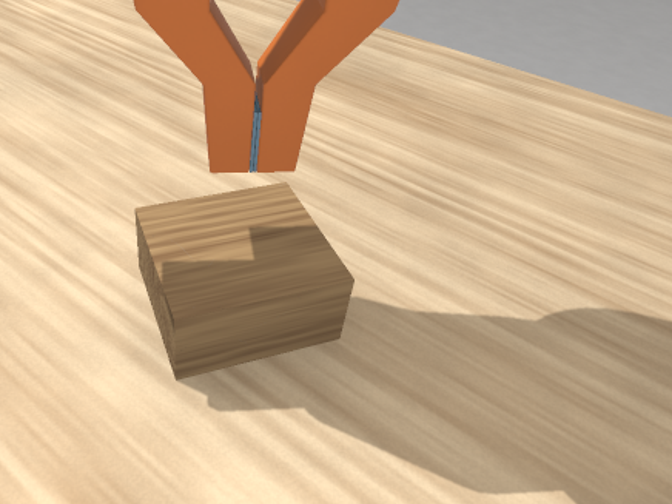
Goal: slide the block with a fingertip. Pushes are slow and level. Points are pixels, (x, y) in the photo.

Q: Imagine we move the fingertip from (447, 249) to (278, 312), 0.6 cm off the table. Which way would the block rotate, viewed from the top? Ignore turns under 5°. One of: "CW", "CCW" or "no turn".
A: CW
